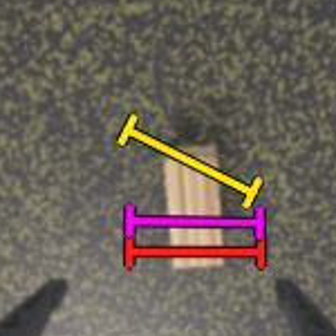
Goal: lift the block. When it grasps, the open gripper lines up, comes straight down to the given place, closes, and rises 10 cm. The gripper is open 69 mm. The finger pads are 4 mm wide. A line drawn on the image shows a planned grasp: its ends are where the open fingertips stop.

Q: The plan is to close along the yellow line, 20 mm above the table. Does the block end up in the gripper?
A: No.
